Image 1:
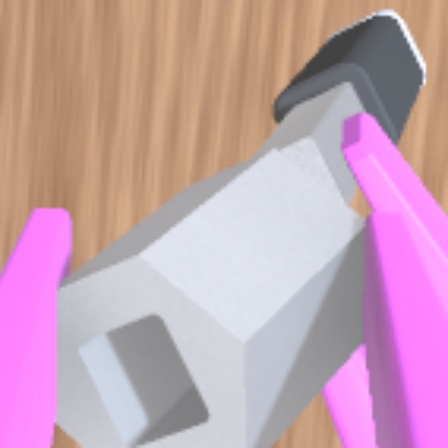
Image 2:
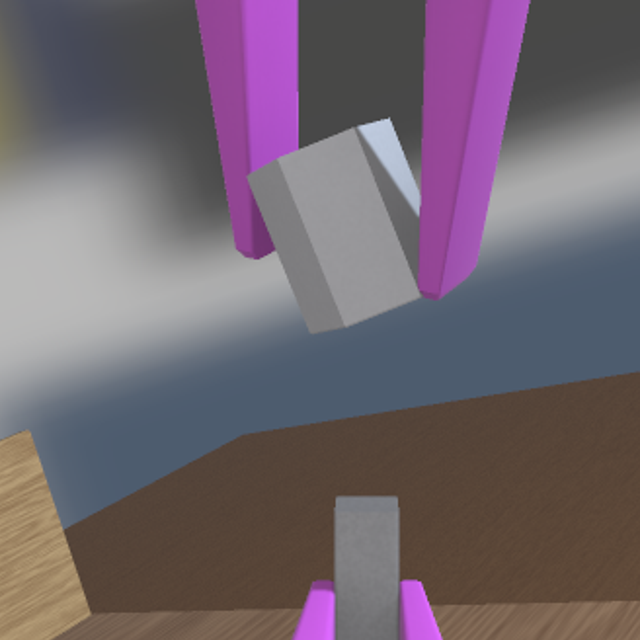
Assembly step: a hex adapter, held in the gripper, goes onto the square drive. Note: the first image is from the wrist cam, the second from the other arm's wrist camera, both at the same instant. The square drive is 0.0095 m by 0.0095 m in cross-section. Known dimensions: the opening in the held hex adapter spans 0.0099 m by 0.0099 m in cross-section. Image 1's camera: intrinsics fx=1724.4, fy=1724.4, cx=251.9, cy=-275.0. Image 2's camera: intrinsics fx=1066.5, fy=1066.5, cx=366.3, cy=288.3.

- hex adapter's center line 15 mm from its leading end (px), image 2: [344, 212]
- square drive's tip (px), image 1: [293, 190]
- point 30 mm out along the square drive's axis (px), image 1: [252, 256]
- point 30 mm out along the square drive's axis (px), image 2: [366, 306]
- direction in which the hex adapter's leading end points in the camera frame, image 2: [0.37, 0.93, 0.07]
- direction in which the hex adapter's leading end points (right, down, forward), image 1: [0.46, -0.14, 0.87]
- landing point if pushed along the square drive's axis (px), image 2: [381, 506]
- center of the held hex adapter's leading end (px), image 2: [381, 306]
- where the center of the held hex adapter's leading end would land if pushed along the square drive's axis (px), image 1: [315, 192]
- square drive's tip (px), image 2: [366, 503]

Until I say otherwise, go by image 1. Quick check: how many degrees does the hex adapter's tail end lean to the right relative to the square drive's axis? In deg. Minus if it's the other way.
-19

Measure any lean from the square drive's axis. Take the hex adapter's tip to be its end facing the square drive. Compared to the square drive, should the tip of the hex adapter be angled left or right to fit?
Left.
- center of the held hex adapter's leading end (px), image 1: [278, 258]

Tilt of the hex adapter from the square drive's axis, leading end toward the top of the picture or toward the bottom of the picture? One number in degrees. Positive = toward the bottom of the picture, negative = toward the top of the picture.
-11

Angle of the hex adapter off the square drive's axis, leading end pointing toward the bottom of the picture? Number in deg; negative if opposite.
-11
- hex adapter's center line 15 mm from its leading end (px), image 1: [202, 326]

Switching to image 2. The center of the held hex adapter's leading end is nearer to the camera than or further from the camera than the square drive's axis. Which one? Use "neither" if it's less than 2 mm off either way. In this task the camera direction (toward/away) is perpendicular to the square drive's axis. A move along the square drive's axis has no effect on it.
neither

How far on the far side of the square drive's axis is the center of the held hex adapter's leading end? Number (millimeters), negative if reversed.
-1.2
